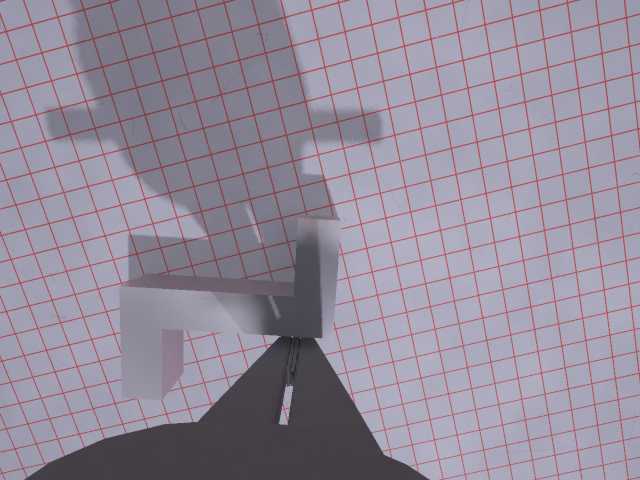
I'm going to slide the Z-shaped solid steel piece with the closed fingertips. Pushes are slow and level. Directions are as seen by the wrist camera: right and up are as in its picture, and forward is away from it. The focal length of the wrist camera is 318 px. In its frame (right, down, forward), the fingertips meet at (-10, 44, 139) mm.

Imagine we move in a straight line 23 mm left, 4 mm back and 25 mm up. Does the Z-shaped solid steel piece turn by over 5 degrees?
Yes

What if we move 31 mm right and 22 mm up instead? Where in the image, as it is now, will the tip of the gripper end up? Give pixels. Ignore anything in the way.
(366, 292)

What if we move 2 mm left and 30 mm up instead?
(291, 272)

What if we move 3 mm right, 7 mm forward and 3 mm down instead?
(303, 342)
